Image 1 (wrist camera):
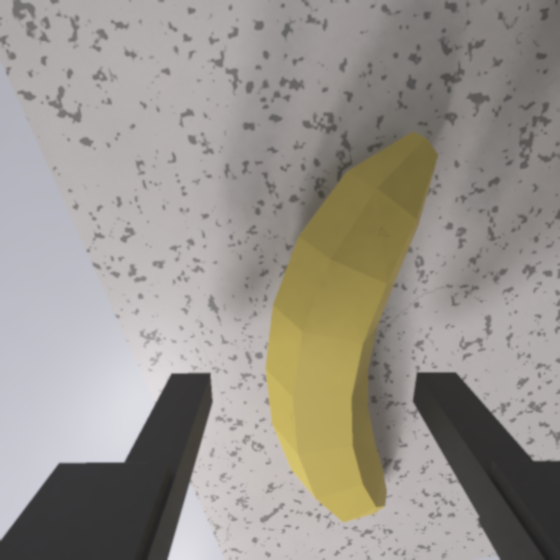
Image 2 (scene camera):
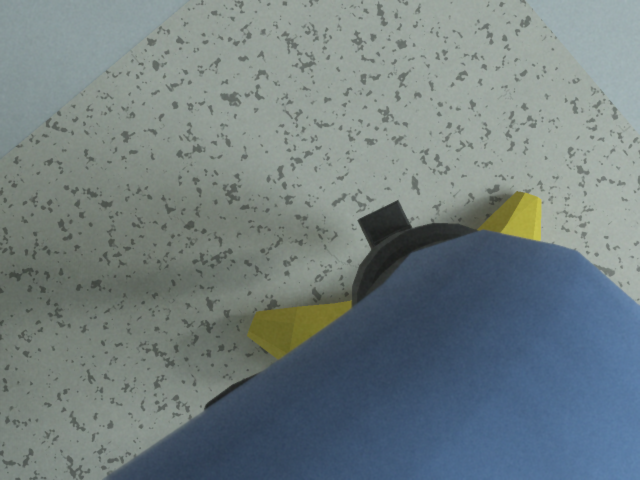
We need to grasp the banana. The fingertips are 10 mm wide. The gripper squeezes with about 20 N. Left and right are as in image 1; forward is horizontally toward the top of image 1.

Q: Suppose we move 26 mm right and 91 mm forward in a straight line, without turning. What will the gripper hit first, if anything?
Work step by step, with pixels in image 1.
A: Path of the gripper's tip: (312, 384) to (444, 30)
Height above the table: 23 mm to 23 mm
Nothing is in the way.
Answer: Nothing
